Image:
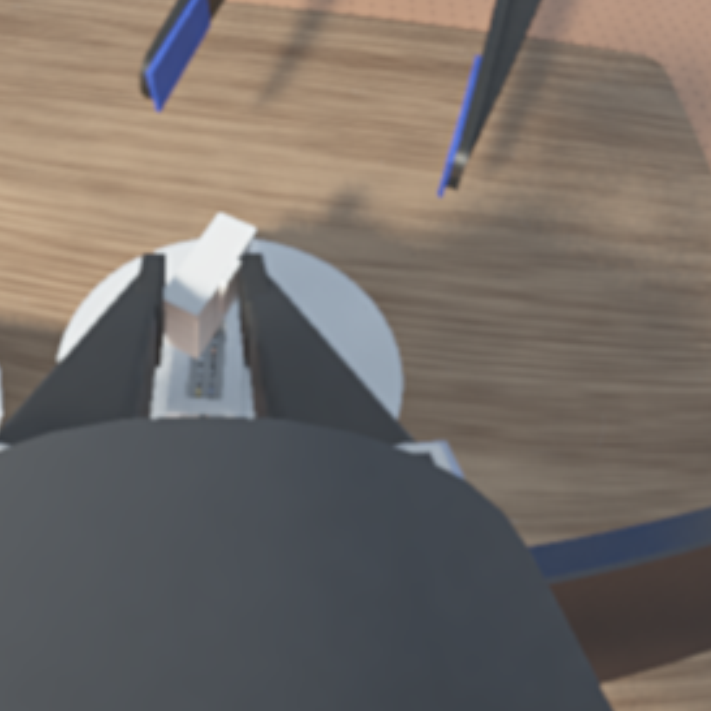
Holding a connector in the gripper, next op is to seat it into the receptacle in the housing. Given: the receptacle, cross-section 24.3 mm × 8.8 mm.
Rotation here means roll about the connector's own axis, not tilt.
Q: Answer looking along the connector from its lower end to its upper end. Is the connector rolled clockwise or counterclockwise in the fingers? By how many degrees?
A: 30° counterclockwise
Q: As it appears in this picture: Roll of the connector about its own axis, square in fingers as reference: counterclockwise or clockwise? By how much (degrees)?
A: 30° clockwise
